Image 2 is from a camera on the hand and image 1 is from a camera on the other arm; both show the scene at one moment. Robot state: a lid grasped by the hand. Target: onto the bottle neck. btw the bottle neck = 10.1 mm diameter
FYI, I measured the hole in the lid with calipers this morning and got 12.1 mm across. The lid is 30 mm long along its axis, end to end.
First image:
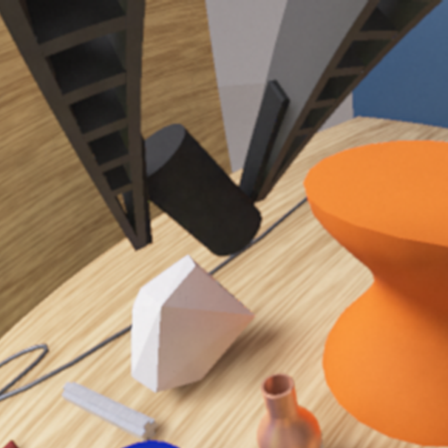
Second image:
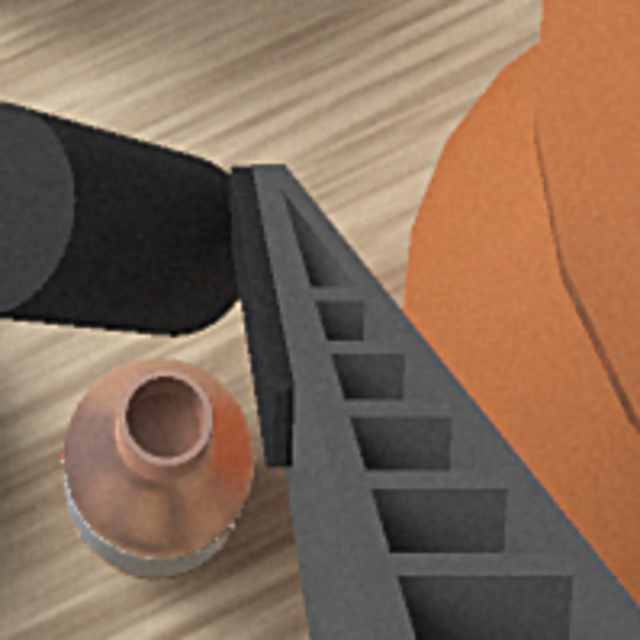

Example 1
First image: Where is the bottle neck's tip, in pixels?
(277, 384)
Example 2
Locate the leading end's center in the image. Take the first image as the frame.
(235, 230)
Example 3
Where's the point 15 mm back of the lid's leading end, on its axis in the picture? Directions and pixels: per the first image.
(197, 193)
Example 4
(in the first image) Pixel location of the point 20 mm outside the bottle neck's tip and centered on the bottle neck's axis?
(265, 332)
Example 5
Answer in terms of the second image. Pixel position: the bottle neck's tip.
(165, 416)
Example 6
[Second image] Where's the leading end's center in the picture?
(175, 244)
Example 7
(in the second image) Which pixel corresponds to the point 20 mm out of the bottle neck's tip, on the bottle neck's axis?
(172, 377)
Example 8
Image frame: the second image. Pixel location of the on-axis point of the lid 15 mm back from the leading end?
(85, 227)
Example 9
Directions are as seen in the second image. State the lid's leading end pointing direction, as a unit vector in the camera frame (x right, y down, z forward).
[0.48, 0.25, 0.84]
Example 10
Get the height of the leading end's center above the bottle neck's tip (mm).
48
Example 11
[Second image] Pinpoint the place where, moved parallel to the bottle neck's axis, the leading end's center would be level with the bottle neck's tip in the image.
(159, 366)
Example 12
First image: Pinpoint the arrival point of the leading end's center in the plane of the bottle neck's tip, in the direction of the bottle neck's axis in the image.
(267, 376)
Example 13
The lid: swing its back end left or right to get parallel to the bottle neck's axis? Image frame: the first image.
Right
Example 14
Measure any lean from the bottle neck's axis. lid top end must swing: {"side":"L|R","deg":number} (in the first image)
{"side":"R","deg":24}
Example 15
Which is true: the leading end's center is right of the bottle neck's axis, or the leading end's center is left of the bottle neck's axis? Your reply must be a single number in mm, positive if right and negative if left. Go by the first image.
-2
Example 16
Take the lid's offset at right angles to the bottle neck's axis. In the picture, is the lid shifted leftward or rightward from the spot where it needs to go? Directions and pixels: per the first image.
It's shifted leftward.
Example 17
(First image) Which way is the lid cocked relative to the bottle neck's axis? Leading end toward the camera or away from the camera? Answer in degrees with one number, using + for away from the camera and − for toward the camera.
+19
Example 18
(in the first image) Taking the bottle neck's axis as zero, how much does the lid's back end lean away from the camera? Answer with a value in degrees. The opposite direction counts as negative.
-19
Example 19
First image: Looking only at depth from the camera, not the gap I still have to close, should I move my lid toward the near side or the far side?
Toward the near side.
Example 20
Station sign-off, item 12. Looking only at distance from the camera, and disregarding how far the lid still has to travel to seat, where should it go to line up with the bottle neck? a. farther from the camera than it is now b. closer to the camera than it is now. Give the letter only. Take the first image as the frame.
b
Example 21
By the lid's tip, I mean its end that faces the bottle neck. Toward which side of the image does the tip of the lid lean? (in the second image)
Right
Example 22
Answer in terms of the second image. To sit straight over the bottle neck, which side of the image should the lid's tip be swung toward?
Left
